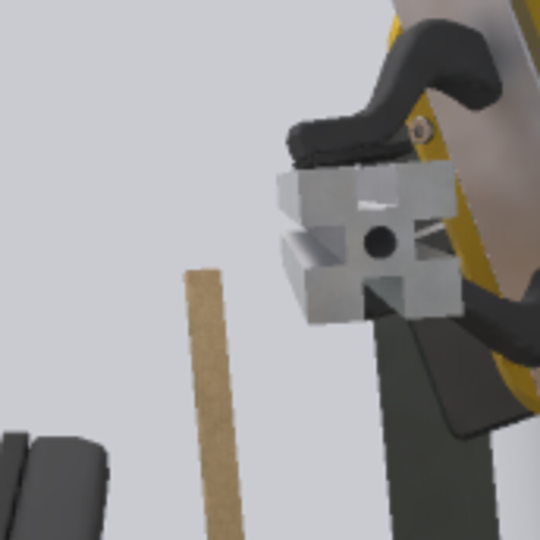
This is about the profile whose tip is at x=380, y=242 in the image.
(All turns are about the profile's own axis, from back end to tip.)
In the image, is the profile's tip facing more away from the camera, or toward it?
Toward

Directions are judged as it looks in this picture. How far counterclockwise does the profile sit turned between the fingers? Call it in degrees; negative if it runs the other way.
-16

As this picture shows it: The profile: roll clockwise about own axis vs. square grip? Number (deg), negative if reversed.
16
